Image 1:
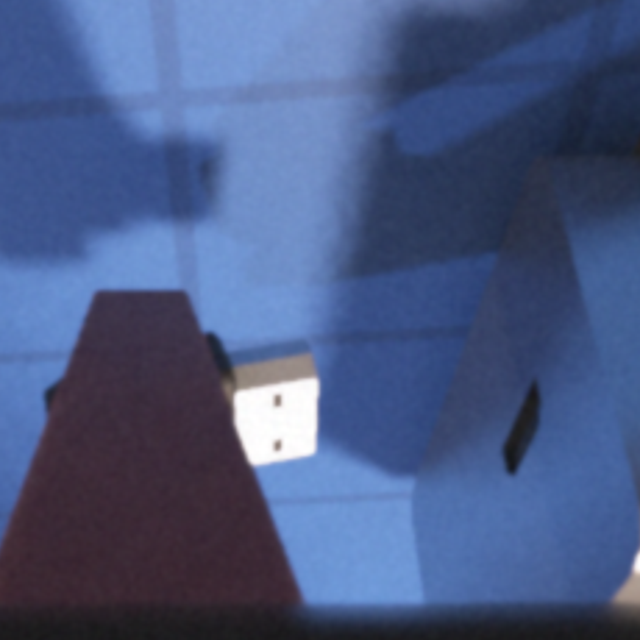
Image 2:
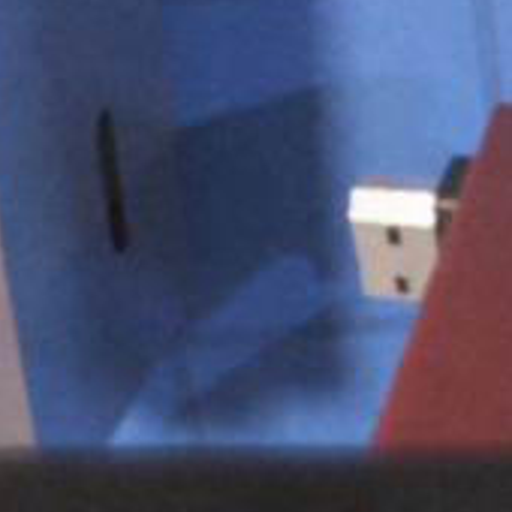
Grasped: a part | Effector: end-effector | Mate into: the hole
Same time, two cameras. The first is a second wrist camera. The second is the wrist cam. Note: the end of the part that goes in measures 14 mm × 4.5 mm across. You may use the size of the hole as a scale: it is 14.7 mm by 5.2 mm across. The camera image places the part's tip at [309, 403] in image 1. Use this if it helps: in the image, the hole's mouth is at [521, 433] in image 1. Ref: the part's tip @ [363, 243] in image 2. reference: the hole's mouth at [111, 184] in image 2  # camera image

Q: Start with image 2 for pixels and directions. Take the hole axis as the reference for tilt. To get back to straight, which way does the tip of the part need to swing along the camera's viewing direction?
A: Toward the camera

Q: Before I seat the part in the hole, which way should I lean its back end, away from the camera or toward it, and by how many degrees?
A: Away from the camera, by 11 degrees.

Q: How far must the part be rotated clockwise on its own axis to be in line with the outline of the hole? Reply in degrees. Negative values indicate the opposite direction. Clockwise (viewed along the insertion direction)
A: 17

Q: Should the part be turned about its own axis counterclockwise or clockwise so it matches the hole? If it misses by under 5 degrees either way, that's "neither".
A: clockwise

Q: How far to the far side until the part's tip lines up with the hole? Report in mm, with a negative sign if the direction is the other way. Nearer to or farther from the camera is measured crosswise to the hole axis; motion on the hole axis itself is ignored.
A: -2

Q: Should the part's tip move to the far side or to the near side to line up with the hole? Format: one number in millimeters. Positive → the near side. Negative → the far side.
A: 2
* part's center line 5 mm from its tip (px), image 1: [264, 411]
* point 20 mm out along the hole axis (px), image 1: [341, 434]
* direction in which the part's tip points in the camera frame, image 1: [0.98, -0.18, 0.12]
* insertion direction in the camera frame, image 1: [1.00, 0.00, 0.00]
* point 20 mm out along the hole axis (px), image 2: [316, 183]
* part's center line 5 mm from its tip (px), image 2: [411, 247]
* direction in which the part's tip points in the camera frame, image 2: [-0.98, -0.08, 0.19]
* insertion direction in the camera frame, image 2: [-1.00, 0.00, 0.00]
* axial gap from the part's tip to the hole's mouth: 24 mm
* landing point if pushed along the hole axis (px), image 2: [119, 244]
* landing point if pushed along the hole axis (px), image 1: [537, 402]

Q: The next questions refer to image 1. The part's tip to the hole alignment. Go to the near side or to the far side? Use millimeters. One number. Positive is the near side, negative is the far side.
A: -5

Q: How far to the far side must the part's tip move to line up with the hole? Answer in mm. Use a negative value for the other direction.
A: 5
